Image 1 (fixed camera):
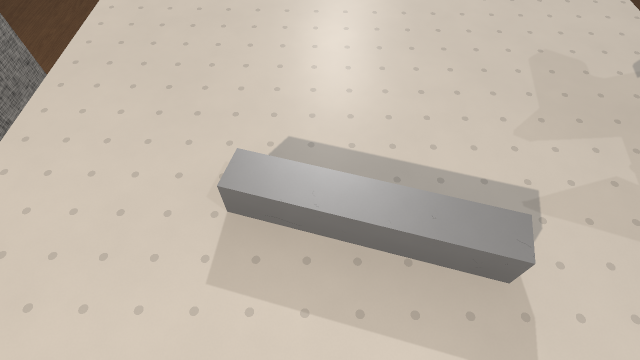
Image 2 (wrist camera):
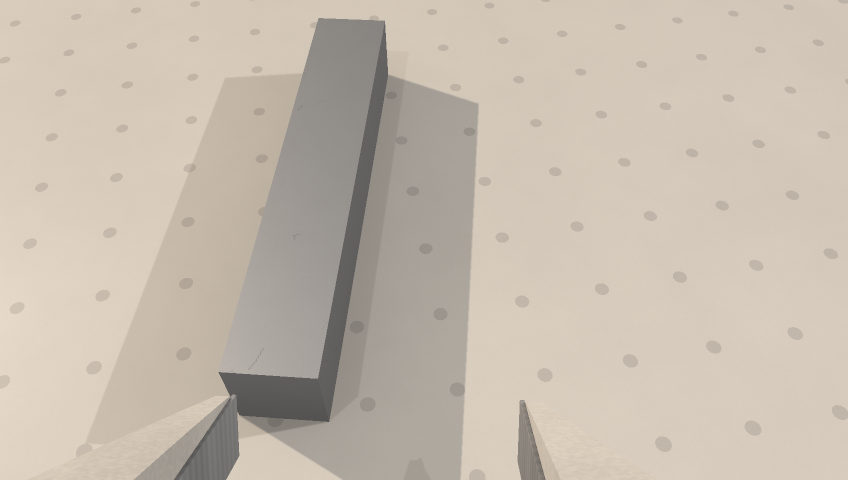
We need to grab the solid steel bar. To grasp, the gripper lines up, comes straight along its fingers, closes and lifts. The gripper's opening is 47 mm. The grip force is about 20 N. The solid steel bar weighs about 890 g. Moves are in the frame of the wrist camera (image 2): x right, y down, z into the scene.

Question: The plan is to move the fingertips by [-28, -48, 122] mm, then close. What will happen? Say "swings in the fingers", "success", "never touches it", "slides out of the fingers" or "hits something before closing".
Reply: success

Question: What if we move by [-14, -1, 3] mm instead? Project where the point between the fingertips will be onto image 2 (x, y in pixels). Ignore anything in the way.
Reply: [300, 415]

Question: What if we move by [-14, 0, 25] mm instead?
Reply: [314, 395]

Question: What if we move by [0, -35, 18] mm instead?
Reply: [383, 222]
